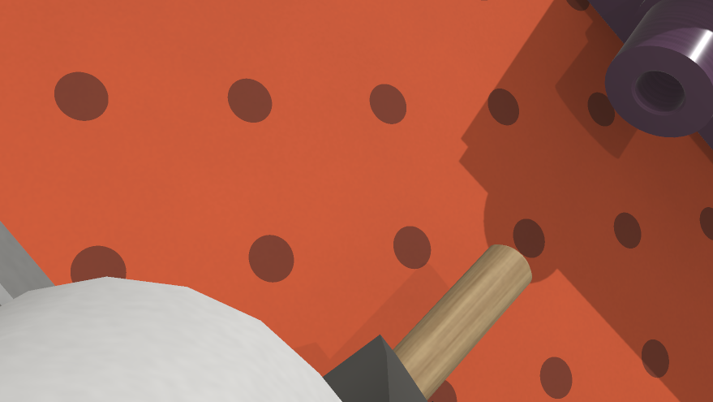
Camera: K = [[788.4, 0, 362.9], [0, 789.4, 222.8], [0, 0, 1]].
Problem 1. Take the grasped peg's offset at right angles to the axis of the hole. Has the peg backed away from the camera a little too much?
No

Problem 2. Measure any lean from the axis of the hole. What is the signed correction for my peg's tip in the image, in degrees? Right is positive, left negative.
-6.7°

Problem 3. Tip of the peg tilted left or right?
Right

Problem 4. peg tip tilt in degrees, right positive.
6.7

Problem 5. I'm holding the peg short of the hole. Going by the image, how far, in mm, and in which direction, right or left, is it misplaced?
5 mm, left

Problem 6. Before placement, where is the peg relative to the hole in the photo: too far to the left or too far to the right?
It's too far to the left.

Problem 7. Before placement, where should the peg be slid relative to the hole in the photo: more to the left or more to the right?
It should be slid more to the right.
